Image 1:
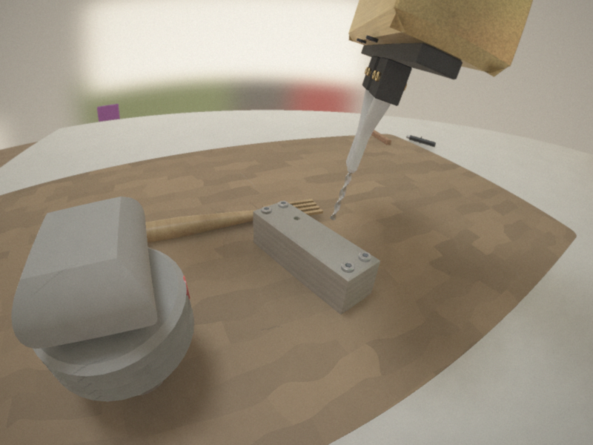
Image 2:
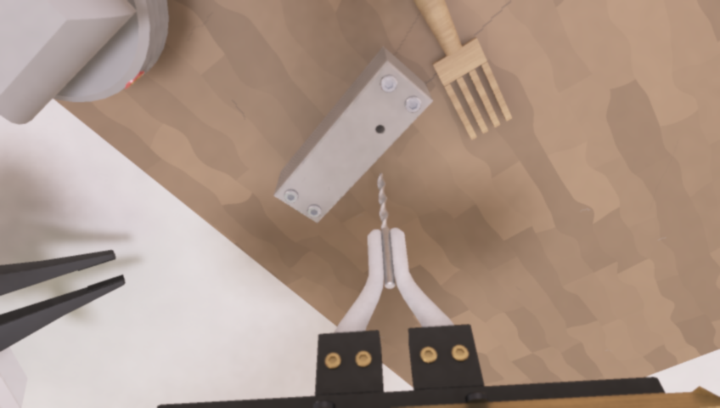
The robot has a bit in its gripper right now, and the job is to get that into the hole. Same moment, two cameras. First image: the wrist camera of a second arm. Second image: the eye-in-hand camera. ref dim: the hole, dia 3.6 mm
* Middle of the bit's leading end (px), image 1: (332, 219)
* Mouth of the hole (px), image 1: (296, 218)
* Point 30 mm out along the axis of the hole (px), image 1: (300, 166)
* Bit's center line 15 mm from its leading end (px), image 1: (341, 195)
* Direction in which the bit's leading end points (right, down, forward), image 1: [-0.27, 0.80, 0.54]
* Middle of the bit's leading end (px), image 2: (380, 176)
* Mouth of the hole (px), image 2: (380, 129)
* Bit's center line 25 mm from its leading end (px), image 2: (384, 221)
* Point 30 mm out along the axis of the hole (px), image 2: (385, 167)
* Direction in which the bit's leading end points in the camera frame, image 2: [-0.02, -0.71, 0.70]
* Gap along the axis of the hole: 2.1 mm
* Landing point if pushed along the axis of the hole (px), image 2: (380, 173)
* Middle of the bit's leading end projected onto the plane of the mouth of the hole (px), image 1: (332, 222)
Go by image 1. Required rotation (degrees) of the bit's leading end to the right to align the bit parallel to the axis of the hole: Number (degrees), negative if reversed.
12
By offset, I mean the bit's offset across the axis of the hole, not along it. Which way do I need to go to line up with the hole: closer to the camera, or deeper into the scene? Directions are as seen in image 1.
Deeper into the scene.
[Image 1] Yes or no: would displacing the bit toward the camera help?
No
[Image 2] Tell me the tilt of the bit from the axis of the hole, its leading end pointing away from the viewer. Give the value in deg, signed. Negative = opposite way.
-12
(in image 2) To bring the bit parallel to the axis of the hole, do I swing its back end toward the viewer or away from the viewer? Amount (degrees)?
Toward, 12°
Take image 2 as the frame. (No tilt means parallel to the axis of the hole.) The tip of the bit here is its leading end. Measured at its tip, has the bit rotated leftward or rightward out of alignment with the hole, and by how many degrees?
Rightward, 2°
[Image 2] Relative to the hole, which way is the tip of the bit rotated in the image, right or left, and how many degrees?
Right, 2 degrees
